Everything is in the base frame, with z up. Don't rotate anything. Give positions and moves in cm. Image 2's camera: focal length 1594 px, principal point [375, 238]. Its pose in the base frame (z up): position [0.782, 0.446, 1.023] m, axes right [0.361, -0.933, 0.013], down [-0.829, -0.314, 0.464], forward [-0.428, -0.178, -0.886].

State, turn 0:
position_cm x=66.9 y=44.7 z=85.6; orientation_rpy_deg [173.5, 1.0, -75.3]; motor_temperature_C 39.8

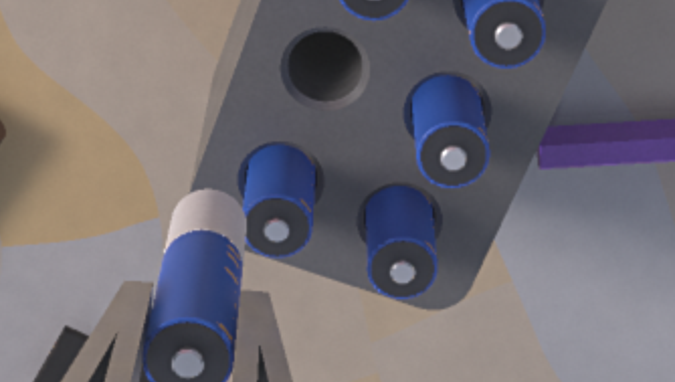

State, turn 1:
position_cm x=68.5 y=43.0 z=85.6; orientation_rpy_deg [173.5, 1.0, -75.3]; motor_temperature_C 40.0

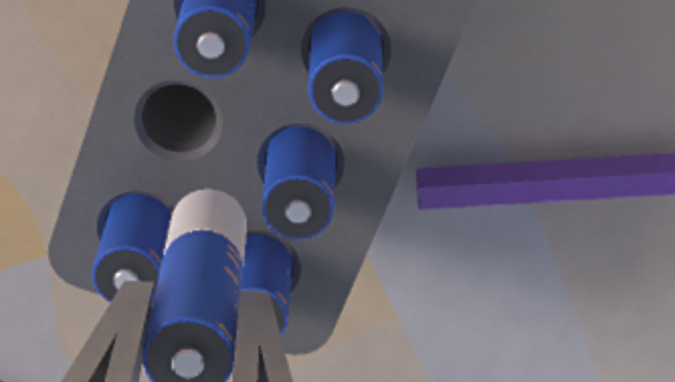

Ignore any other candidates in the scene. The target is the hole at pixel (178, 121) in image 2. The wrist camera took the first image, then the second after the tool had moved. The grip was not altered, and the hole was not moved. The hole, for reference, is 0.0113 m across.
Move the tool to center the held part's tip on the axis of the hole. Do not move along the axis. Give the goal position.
x=68.8 y=43.8 z=85.6
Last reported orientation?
[173.5, 1.0, -75.3]
